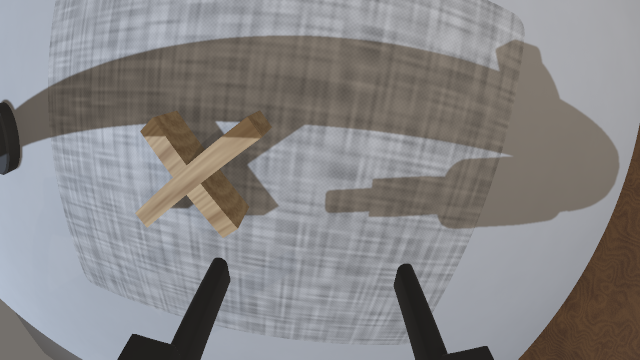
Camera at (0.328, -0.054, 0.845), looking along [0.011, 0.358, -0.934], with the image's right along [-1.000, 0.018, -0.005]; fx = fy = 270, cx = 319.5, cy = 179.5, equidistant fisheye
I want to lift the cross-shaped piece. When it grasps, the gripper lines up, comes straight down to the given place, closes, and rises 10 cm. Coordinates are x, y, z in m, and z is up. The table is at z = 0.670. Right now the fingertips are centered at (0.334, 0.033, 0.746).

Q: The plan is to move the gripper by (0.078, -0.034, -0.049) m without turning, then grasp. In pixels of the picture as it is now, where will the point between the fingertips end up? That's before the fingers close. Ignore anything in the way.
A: (190, 177)

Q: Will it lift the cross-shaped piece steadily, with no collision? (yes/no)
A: yes

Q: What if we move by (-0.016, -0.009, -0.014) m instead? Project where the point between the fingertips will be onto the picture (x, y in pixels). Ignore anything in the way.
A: (342, 245)

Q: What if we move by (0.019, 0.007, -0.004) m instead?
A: (275, 281)
